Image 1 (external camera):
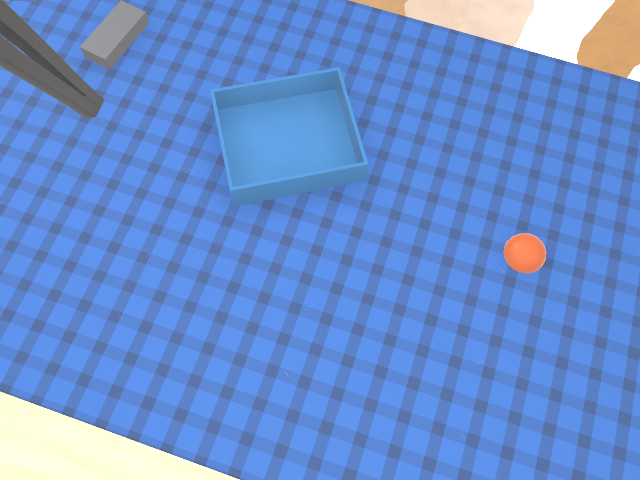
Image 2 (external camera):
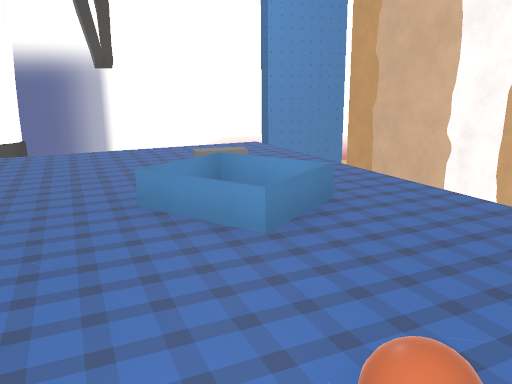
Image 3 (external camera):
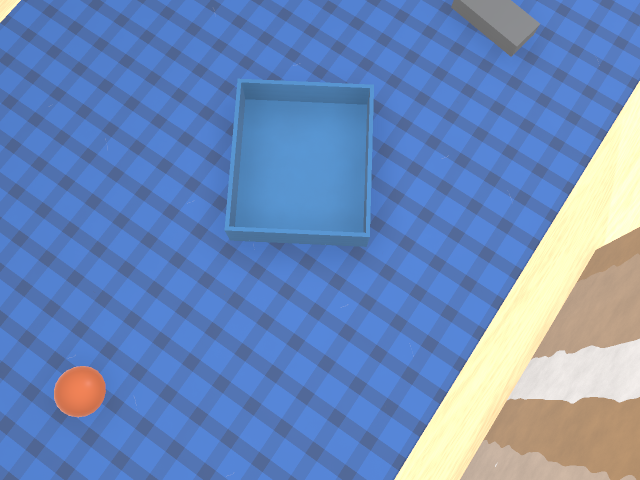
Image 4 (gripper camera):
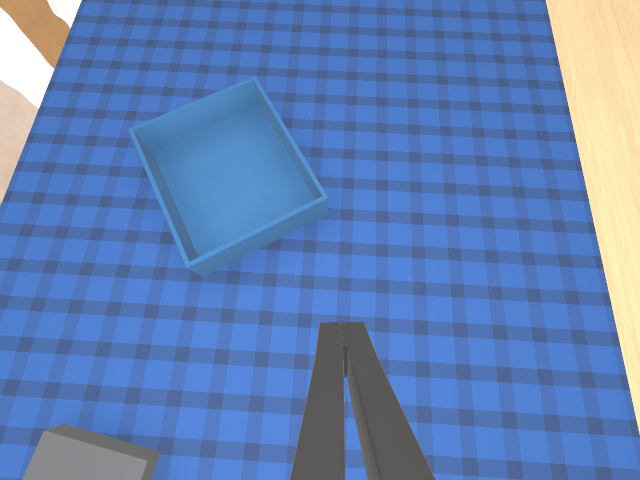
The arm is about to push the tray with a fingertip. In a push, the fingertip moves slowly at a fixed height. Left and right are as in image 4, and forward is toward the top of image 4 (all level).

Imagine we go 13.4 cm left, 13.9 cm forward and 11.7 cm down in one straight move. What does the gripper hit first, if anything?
Nothing
